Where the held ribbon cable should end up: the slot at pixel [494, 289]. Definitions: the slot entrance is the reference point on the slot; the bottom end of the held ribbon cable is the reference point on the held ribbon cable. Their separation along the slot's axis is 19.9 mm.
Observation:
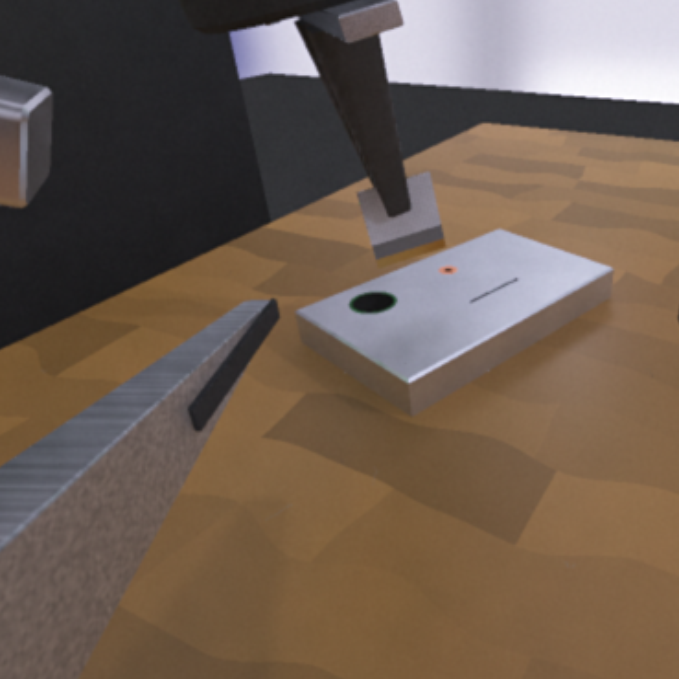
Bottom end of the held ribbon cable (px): [412, 257]
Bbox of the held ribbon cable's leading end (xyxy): [379, 246, 445, 268]
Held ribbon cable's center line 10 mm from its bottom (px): [407, 234]
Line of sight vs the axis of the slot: 63 degrees
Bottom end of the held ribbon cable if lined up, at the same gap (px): [493, 247]
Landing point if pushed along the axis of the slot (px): [416, 301]
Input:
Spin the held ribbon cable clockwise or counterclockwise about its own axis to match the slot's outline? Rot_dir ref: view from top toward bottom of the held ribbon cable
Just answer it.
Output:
Counterclockwise
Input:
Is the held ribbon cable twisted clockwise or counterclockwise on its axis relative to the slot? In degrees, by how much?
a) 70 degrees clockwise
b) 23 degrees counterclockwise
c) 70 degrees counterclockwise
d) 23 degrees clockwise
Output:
d
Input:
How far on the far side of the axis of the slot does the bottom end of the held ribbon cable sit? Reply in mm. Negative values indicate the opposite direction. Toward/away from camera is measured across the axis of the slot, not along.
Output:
-6.8
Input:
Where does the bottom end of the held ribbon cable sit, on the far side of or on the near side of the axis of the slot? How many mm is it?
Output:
6.8 mm to the near side
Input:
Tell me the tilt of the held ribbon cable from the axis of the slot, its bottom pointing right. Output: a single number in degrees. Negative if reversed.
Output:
8
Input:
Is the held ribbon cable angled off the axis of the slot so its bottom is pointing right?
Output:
Yes
